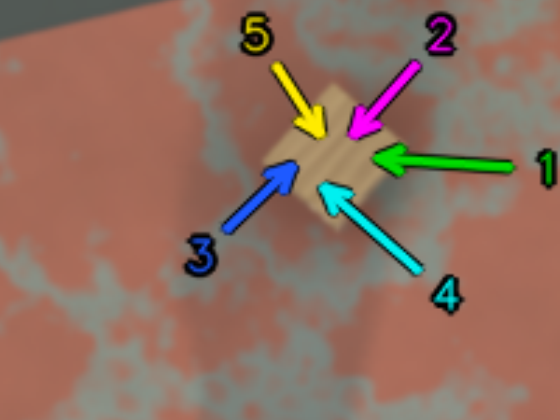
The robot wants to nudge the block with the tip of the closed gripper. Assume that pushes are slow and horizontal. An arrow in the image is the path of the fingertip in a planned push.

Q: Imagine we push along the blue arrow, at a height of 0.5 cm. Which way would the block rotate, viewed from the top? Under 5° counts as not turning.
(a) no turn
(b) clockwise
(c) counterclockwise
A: b
